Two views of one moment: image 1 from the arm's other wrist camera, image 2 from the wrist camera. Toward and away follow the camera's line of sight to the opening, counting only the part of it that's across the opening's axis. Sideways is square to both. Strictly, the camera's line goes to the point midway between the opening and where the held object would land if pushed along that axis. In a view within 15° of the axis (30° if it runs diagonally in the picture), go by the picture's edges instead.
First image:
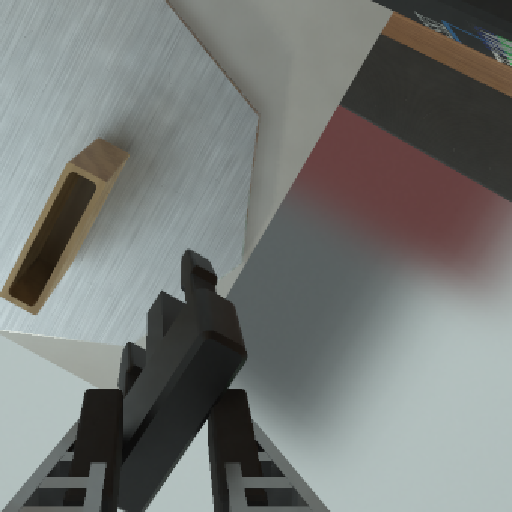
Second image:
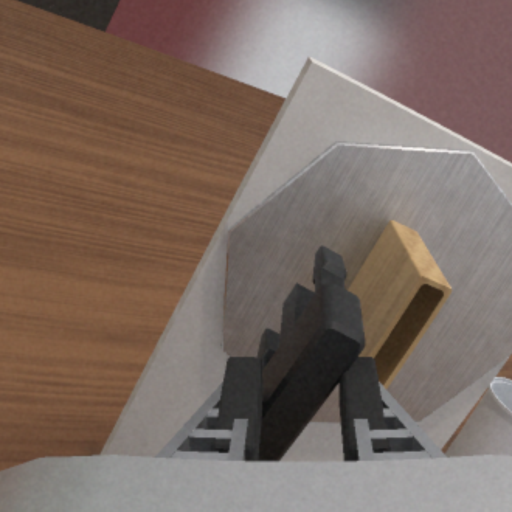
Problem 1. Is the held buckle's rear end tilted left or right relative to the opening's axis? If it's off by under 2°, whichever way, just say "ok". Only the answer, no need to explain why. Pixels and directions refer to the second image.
left

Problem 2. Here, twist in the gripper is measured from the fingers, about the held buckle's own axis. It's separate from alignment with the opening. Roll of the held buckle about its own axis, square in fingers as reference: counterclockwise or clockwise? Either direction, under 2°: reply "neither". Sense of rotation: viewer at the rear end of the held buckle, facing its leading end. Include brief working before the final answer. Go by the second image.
Across its leading end, its midline runs from [289, 292] to [311, 303]
Square in the fingers, that would run from [288, 298] to [313, 298]
So it's rolled about 31° clockwise
Answer: clockwise

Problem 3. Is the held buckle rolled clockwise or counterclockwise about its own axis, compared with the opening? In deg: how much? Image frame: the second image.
3° clockwise

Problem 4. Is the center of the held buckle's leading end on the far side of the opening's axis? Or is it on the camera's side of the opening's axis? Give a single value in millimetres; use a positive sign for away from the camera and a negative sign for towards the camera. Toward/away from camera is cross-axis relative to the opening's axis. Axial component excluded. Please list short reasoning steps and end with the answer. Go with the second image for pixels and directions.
The second image: leading end at [300, 298], opening at [400, 338]
The first image: leading end at [165, 307], opening at [51, 240]
Let g be the gap along the axis, d the offset away from the second image's camera, and s the offset to the right in the second image
s ≈ -20.5 mm
In the second image it looks -18.0 mm out along the axis: 0.57 g + 0.82 d + 0.08 s = -18.0
In the first image it looks -4.8 mm out along the axis: 0.37 g - 0.51 d + 0.78 s = -4.8
Solving: g = 1.4 mm, d = -20.9 mm
Answer: -20.9

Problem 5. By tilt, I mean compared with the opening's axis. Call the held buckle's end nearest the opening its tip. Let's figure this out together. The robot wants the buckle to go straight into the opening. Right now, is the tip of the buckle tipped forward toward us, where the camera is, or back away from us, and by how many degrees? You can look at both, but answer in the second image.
Back away from us, 5 degrees.
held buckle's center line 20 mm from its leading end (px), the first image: [167, 351]
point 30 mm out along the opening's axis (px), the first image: [12, 286]
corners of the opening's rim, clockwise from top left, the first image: [70, 169], [98, 184], [33, 308], [6, 293]
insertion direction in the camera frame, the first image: [0.09, -0.17, 0.98]
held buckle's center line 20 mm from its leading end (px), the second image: [299, 337]
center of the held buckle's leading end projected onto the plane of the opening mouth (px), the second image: [300, 295]
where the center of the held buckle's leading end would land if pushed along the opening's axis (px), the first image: [166, 305]

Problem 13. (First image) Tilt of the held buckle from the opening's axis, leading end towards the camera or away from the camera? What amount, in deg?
0°
